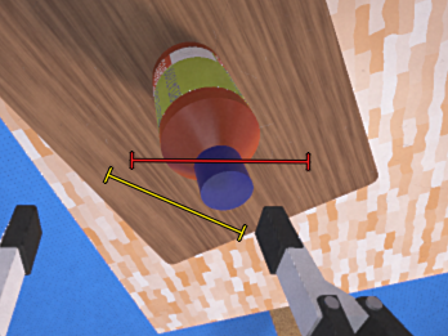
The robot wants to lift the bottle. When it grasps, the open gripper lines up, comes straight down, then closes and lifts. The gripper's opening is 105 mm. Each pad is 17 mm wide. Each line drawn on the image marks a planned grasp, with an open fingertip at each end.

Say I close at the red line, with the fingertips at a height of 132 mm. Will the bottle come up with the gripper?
Yes
